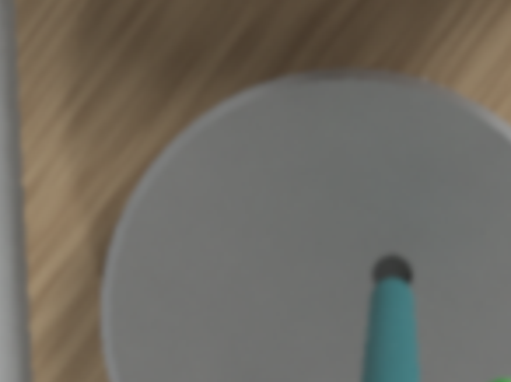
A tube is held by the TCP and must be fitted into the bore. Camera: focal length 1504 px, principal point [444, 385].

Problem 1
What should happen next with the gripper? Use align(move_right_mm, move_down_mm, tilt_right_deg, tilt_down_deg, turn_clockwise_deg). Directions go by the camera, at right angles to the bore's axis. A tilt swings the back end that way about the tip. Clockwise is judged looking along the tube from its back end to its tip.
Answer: align(0.0, 0.1, 0, 0, 0)

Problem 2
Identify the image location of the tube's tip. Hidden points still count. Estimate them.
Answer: [391, 300]

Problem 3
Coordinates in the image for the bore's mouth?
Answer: [392, 275]

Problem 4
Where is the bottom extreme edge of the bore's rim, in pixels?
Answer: [392, 295]

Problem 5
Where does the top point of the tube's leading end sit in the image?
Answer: [391, 278]

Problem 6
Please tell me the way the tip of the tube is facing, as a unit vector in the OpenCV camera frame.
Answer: [-0.03, -0.21, 0.98]

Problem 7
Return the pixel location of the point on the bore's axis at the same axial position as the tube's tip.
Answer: [392, 301]

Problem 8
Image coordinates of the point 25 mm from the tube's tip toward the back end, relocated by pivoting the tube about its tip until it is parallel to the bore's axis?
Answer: [391, 333]

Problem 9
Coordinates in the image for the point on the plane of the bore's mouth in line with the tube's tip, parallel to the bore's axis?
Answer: [391, 274]

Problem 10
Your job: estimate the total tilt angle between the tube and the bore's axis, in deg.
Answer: 0°
